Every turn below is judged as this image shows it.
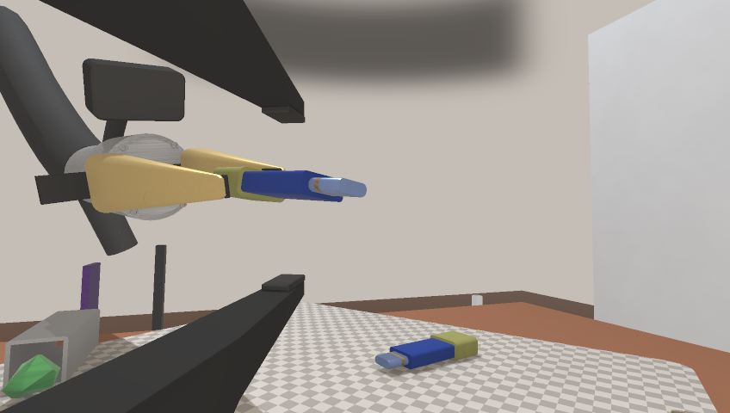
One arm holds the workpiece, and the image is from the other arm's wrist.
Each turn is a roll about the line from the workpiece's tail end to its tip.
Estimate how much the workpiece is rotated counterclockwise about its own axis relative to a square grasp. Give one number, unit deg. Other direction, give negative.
-17

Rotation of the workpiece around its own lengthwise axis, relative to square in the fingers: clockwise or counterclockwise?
Clockwise
